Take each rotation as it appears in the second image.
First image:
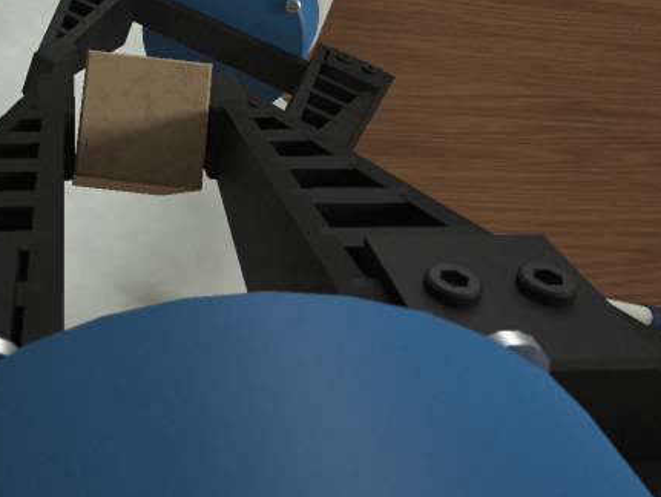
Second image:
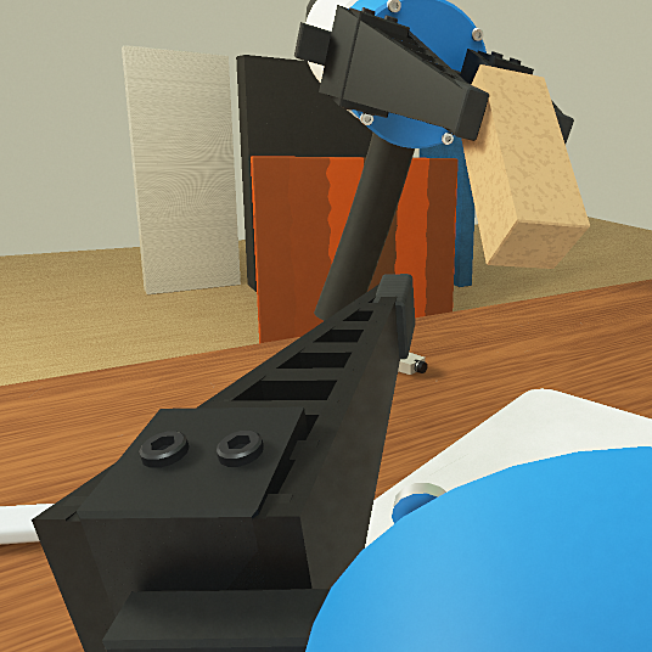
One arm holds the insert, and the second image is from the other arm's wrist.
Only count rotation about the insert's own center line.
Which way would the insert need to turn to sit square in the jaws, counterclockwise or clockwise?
clockwise
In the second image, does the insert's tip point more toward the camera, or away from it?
toward
